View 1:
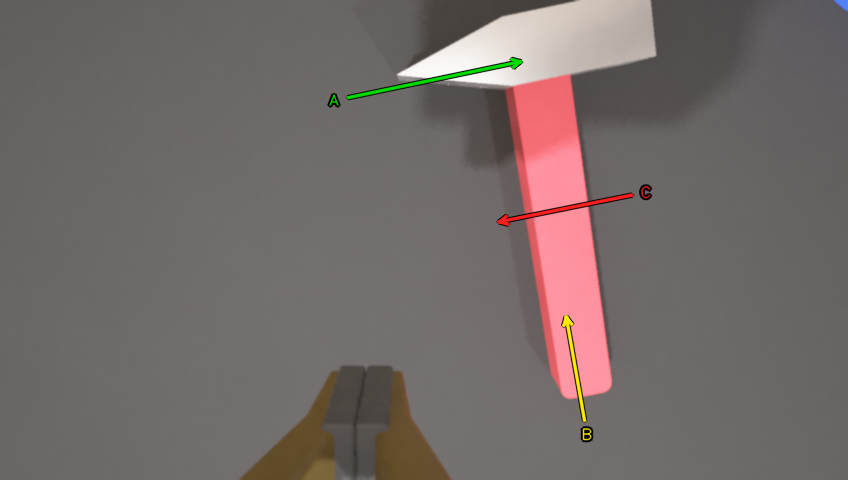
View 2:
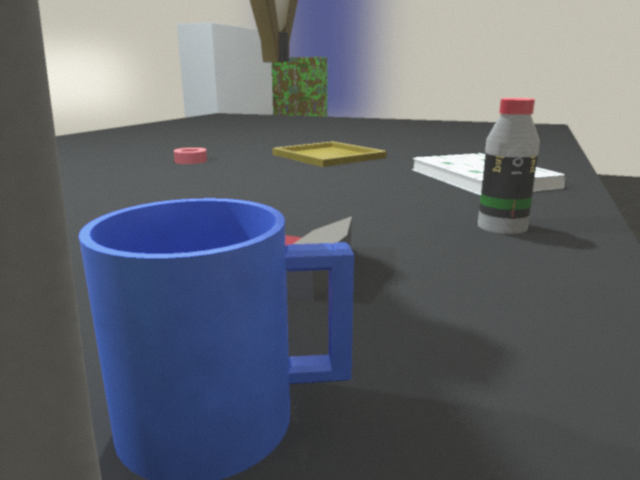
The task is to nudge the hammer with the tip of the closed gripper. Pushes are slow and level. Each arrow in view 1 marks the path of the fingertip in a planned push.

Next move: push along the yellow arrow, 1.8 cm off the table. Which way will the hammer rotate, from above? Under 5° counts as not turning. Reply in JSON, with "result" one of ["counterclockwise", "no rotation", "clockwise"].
{"result": "no rotation"}
